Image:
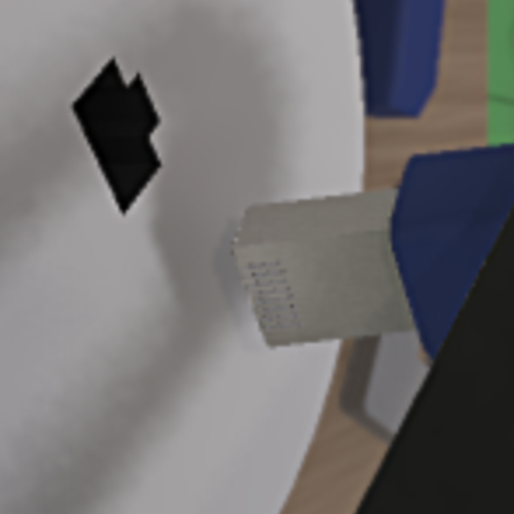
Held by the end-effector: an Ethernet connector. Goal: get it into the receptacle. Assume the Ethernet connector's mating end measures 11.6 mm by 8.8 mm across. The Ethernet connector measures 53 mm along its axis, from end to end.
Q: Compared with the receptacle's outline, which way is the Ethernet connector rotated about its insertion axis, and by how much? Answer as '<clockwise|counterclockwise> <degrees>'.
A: clockwise 5
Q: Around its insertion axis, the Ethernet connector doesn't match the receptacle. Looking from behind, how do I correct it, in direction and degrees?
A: Counter-clockwise by 5°
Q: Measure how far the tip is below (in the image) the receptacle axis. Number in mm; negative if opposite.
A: +12
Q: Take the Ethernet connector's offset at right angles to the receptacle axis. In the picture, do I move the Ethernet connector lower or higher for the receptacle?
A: Move it higher in the picture.
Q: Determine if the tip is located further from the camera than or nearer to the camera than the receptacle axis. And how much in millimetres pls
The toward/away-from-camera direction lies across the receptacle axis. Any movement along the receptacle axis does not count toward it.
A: 11 mm further
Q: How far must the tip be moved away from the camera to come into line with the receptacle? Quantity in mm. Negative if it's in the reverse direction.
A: -11
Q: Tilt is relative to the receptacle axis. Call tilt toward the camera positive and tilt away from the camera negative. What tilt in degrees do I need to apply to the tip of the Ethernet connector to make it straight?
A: -12°
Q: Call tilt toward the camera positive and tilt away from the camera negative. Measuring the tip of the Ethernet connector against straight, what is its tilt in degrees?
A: +12°
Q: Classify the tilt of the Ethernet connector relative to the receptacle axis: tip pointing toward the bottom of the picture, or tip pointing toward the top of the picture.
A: down
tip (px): (255, 277)
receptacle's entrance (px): (118, 136)
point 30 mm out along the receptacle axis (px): (437, 148)
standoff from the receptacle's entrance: 7 mm
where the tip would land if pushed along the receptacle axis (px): (184, 273)
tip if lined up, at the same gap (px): (194, 139)
